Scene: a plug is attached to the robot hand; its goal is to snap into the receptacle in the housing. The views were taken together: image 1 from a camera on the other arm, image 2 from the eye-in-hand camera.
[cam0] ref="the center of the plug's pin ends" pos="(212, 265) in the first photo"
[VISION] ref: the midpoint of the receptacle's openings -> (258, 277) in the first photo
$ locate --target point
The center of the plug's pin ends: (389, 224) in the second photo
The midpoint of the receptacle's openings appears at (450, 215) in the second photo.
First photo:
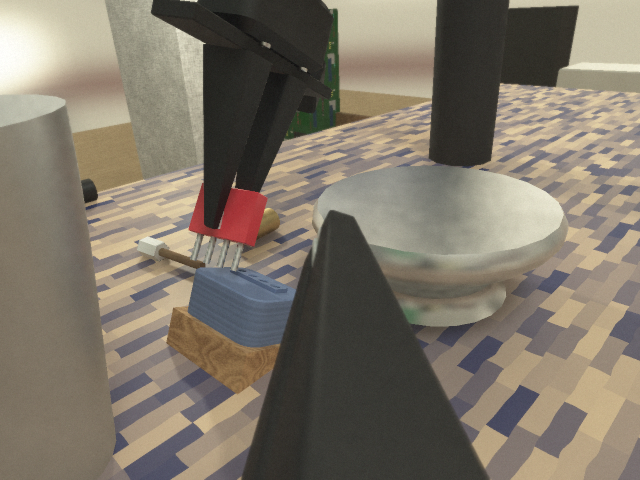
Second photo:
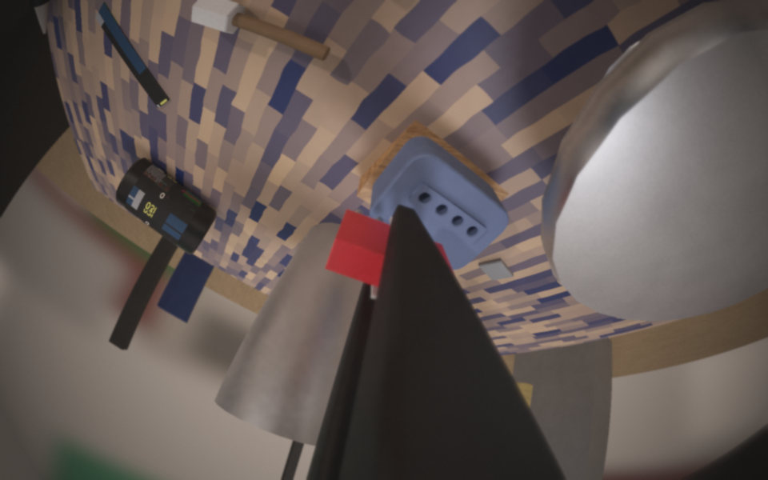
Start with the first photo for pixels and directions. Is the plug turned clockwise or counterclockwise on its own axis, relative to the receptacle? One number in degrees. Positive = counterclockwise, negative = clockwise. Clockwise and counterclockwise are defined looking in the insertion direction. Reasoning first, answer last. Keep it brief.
Across its leading end, its midline runs from (190, 259) to (235, 271)
Matched to the receptacle, that would run from (195, 260) to (231, 270)
So it's rolled about 14° counterclockwise
Answer: 14
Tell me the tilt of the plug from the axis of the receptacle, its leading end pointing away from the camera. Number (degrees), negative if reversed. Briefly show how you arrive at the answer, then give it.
If it were straight, the plug would be seen about 77° from end-on
It's seen about 90° from end-on
Its tail end leans 90 - 77 = 13° farther from the camera, so its leading end points closer to the camera
Answer: -13
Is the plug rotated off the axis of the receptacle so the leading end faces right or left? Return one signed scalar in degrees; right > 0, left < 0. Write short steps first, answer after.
Leading end at (212, 265)
30 mm back along its center line: (230, 205)
If it were straight, that would be at (225, 204)
The difference has a component of 4.3 px right
At about 2.14 px/mm, that's 4.3 / 2.14 = 2.0 mm
Its tail end leans asin(2.0 / 30) = 4° that way, so its leading end points left
Answer: -4
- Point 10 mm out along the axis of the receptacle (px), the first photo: (262, 258)
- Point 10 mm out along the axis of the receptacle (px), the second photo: (454, 231)
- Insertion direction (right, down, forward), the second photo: [0.02, -0.60, 0.80]
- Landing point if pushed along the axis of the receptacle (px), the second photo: (389, 222)
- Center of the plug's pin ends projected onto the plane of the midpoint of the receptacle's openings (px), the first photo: (212, 268)
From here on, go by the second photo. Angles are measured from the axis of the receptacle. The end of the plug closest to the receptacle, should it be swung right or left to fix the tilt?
It should be swung right.
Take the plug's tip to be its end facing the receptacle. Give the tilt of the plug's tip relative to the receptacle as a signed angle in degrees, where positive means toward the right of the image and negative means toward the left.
-4°
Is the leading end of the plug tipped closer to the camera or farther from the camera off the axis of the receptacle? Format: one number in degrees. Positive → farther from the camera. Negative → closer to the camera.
14
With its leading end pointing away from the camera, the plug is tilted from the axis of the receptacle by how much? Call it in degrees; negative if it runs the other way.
14
